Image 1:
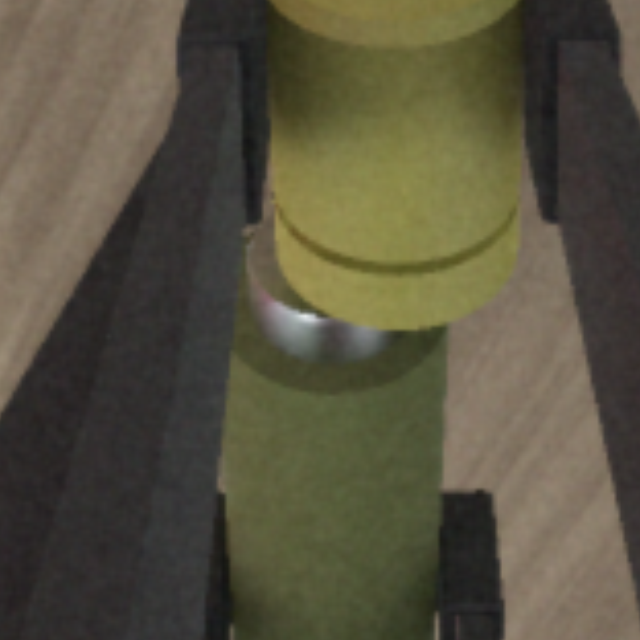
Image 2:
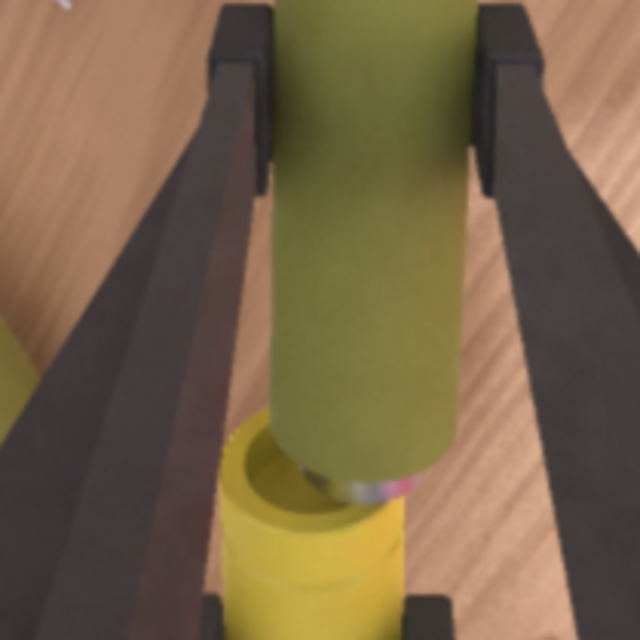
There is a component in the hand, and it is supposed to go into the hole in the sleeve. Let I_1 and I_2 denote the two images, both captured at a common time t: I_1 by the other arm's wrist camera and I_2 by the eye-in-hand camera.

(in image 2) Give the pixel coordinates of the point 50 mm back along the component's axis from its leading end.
(373, 75)
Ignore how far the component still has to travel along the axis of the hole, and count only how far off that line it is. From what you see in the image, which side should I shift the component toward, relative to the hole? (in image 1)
The right
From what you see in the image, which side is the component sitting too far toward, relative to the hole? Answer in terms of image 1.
The left
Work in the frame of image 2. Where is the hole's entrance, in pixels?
(312, 460)
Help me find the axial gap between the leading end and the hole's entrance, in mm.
0.8 mm
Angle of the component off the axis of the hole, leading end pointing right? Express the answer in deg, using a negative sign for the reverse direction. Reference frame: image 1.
1
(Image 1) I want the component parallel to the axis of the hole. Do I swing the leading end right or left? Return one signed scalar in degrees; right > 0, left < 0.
-1
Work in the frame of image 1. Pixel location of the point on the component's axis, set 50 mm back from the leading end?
(333, 569)
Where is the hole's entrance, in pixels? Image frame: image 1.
(396, 242)
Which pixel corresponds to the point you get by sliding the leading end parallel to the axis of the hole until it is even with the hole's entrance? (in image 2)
(362, 464)
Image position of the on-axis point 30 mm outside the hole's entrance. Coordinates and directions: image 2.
(310, 248)
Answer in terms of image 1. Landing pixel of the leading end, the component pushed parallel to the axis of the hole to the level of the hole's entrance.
(331, 246)
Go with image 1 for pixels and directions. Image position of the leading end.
(332, 252)
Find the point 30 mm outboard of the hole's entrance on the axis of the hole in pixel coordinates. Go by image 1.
(399, 462)
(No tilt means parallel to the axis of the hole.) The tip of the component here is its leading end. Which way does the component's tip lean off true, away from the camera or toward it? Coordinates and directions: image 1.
Toward
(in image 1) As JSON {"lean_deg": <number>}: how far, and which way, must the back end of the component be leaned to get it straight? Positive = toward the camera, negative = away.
{"lean_deg": 4}
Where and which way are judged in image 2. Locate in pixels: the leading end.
(362, 459)
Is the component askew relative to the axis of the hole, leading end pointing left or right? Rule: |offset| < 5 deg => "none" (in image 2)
none
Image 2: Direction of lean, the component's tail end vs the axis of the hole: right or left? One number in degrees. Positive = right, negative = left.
1
